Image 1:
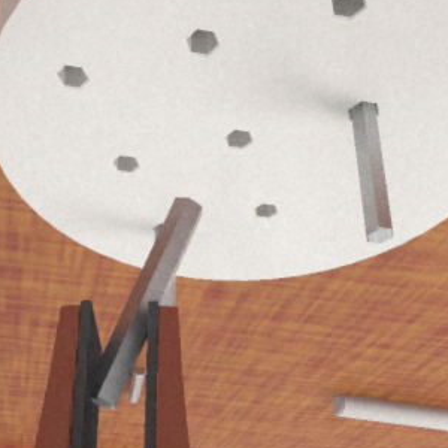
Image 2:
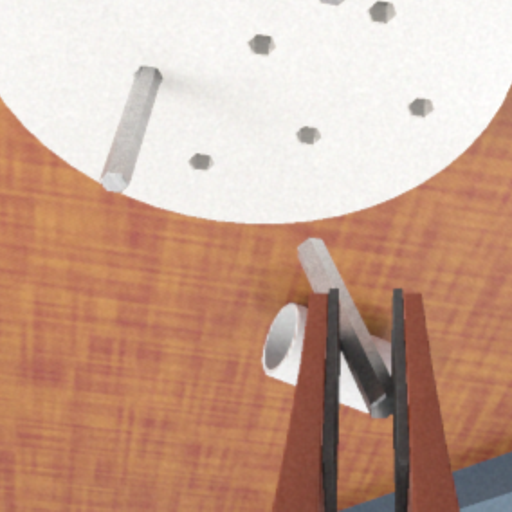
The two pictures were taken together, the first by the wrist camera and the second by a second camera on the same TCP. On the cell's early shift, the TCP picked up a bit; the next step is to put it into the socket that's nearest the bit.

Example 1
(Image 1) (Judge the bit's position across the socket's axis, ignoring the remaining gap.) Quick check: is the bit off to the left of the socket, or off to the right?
It's off to the left.

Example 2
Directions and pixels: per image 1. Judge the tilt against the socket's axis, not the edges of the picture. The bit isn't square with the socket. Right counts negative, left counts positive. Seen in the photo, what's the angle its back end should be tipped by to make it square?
-22°

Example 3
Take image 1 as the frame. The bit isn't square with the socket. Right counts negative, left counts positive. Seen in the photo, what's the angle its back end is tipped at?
22°

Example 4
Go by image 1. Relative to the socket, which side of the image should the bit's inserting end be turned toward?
Left

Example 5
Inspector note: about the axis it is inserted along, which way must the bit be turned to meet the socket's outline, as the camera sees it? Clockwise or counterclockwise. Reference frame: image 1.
counterclockwise

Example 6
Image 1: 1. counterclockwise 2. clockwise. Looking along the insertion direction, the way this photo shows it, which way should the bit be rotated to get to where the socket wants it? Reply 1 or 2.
1

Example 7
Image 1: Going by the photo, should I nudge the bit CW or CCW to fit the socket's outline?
Nudge it 19° CCW.

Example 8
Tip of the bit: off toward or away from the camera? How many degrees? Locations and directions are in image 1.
Toward, 7°

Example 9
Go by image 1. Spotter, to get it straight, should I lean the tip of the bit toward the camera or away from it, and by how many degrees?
Away from the camera, 7°

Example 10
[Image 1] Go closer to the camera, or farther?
Closer.

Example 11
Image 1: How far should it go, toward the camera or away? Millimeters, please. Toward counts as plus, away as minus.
+2.9 mm

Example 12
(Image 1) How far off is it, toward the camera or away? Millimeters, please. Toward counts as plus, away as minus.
-2.9 mm
